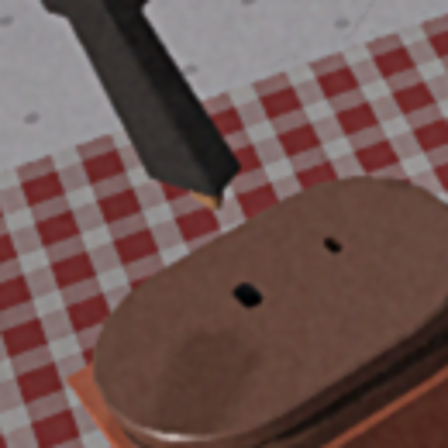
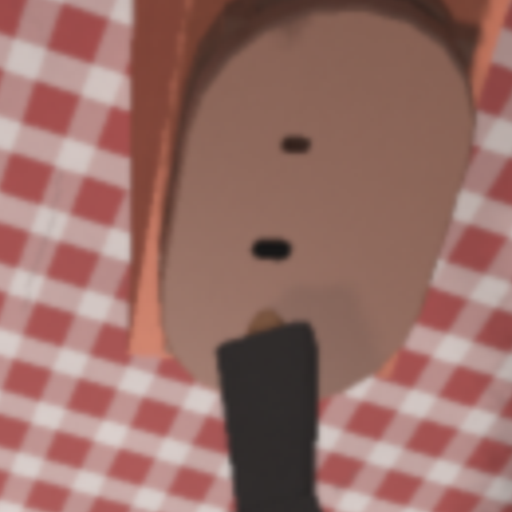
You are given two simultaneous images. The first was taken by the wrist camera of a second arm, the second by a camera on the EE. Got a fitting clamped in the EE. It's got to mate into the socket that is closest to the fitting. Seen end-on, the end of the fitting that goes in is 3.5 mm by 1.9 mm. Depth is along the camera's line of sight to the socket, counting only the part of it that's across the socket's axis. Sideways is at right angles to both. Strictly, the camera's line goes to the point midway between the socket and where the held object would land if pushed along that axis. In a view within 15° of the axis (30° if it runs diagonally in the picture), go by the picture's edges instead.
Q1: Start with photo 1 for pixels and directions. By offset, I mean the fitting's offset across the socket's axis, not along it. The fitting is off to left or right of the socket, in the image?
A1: Right
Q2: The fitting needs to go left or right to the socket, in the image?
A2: Left
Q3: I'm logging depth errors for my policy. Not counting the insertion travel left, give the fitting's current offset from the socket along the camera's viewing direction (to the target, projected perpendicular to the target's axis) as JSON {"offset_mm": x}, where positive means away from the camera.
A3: {"offset_mm": 1.6}
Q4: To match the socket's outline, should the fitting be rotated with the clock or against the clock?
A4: with
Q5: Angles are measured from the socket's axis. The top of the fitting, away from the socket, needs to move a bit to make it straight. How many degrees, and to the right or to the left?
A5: 2° to the right
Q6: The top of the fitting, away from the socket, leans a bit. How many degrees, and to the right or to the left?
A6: 2° to the left
